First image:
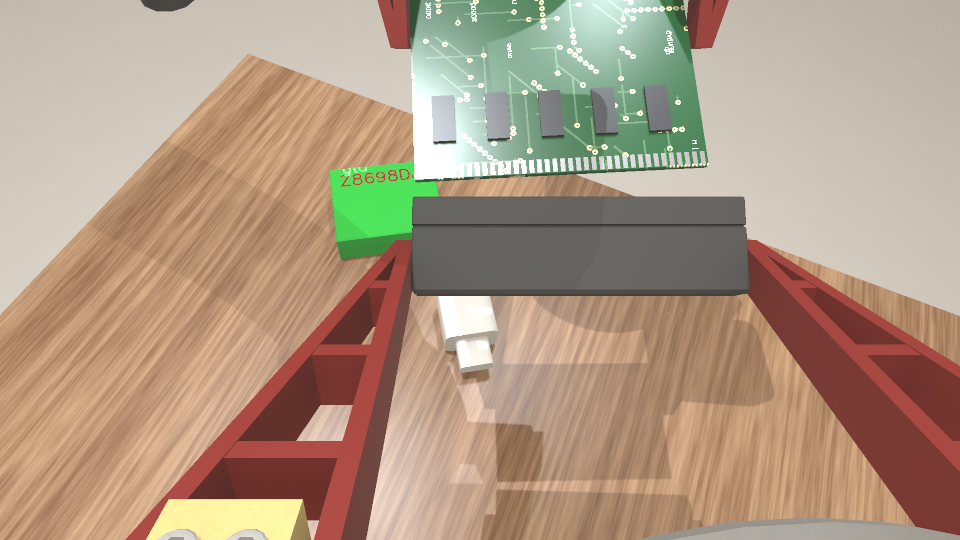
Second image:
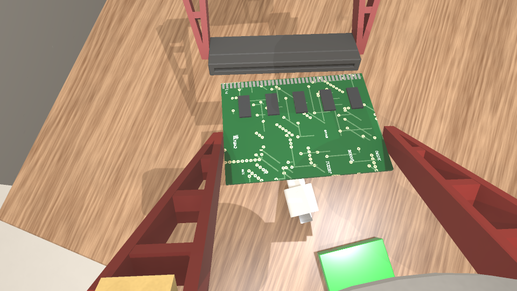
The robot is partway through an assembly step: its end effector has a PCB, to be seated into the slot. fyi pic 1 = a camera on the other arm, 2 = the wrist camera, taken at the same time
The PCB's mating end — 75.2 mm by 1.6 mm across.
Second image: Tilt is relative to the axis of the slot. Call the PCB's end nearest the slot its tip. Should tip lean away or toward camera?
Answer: away
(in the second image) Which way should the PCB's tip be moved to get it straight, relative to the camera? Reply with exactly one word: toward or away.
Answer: away
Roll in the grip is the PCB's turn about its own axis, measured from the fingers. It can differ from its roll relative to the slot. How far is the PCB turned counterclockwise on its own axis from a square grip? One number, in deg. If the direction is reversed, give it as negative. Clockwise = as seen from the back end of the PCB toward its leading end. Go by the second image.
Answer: 0
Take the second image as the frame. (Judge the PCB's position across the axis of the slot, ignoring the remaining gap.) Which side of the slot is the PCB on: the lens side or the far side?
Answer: the far side
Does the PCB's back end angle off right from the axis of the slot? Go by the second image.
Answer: Yes
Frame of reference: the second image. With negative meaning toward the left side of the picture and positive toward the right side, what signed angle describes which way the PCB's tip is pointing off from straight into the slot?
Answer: -2°
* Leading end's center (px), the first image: [561, 174]
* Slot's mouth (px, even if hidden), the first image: [576, 200]
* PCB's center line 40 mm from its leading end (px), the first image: [549, 37]
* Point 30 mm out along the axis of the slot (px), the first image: [573, 86]
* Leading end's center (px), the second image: [291, 78]
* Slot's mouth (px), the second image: [284, 67]
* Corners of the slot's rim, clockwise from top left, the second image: [216, 68], [352, 64], [351, 67], [216, 71]
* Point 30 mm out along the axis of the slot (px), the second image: [290, 109]
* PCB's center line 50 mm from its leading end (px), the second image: [307, 163]
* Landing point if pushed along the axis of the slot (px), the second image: [290, 69]
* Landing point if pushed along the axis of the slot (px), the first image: [562, 201]
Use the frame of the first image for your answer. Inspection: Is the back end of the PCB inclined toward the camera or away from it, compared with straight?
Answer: The back end is inclined 5° away from the camera.
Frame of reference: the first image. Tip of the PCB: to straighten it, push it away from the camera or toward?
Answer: Away
